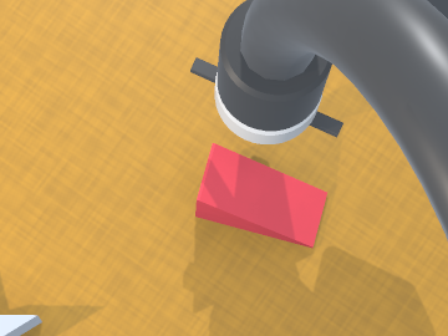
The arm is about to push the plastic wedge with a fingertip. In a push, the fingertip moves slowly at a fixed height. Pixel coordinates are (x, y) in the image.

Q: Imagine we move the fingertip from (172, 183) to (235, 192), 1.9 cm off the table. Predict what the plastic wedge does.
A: It slides along with almost no turn.

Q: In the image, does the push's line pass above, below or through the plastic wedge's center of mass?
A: Through it

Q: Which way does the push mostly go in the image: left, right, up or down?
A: right
